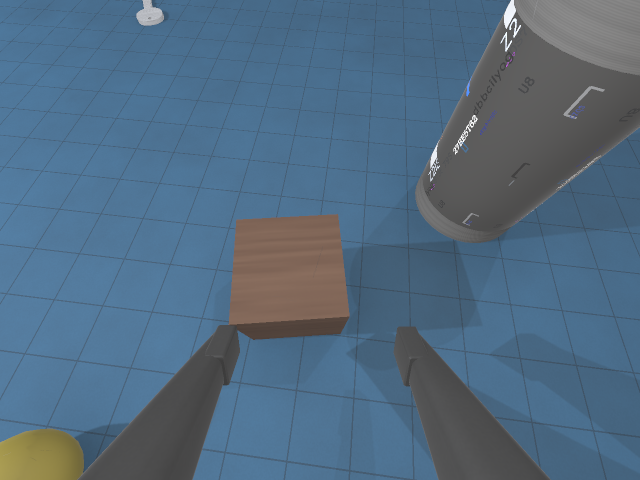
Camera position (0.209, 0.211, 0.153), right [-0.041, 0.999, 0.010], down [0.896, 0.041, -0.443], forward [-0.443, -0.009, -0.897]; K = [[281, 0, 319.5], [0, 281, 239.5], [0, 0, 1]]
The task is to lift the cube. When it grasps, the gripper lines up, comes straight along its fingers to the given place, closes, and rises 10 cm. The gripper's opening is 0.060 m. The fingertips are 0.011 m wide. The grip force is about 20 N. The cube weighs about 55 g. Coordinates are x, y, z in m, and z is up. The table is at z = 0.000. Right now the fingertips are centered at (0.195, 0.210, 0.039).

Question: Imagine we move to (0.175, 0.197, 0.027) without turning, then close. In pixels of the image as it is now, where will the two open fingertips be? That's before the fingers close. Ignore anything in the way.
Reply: (224, 293) and (356, 293)

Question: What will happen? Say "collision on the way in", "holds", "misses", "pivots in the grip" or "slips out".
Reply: holds

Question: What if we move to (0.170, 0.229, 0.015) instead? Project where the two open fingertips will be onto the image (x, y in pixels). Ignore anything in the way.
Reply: (296, 293) and (416, 294)

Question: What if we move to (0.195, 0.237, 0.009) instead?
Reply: (309, 349) and (434, 349)
